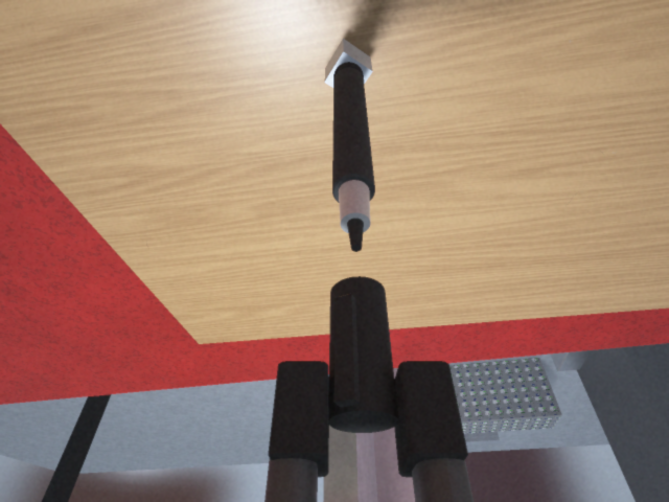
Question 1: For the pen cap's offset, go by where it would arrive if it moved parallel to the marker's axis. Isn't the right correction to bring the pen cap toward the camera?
Yes
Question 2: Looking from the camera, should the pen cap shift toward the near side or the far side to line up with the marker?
Near side
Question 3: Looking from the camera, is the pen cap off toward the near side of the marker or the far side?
Far side
